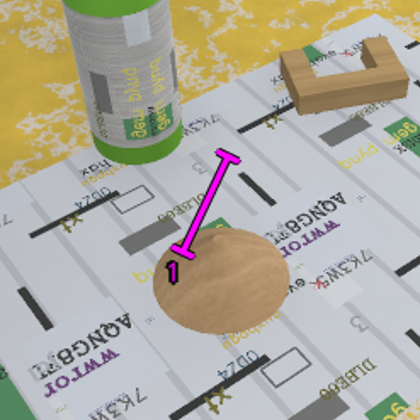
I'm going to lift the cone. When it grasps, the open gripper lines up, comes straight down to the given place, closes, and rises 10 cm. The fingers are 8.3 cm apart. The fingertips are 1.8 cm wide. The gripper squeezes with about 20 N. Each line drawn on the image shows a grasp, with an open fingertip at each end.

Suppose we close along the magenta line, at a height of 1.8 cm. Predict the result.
A finger hits the cone on the way in.
